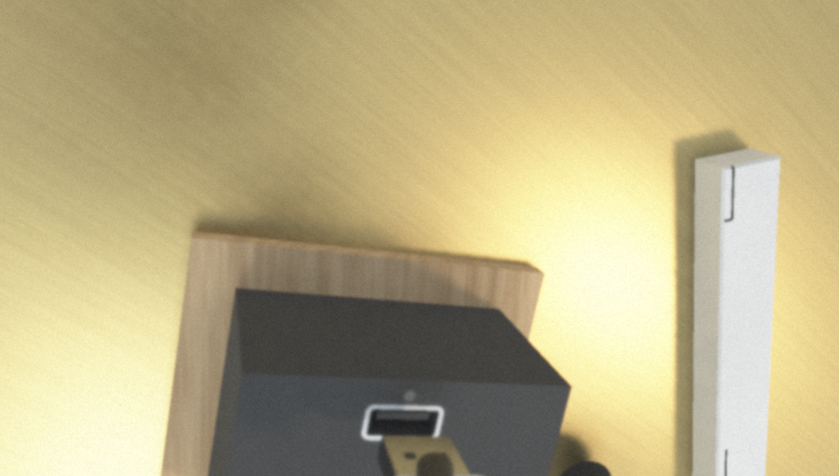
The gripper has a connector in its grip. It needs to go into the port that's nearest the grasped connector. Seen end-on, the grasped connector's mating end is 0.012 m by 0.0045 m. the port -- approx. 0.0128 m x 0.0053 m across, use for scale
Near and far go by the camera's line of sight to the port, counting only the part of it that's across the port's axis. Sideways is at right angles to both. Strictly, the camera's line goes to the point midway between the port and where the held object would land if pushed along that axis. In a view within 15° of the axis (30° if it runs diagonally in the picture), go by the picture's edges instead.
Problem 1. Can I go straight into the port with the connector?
Yes. It's lined up and straight, so push it straight in.
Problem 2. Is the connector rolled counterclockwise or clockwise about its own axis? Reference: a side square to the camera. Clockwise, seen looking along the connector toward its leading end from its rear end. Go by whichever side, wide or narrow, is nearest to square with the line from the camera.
Clockwise
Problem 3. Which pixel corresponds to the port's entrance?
(403, 422)
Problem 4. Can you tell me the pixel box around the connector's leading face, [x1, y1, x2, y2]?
[376, 435, 450, 459]
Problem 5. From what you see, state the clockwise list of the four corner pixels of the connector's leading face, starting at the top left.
(381, 435), (450, 435), (444, 459), (376, 459)
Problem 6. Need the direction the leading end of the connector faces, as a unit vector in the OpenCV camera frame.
[-0.29, -0.27, 0.92]
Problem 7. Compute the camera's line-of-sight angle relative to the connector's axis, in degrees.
38°
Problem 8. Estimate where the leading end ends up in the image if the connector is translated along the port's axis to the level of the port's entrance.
(402, 422)
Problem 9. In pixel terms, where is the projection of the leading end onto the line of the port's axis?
(414, 448)
